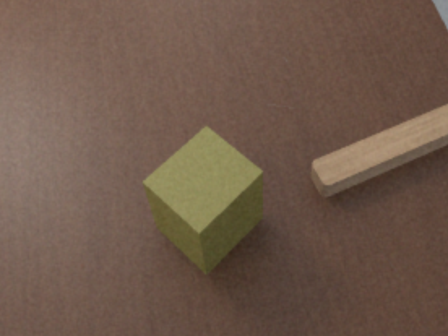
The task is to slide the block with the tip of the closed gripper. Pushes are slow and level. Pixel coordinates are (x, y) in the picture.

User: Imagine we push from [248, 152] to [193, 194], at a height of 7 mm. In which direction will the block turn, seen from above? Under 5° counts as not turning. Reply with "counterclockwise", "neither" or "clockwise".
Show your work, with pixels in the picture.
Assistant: In the picture, it goes mostly left.
The center of mass is at [206, 201]. Projected to the push's height, it's at [208, 217].
The push's line passes above the center of mass.
Pushing left, above the center of mass, turns it counterclockwise.
Answer: counterclockwise
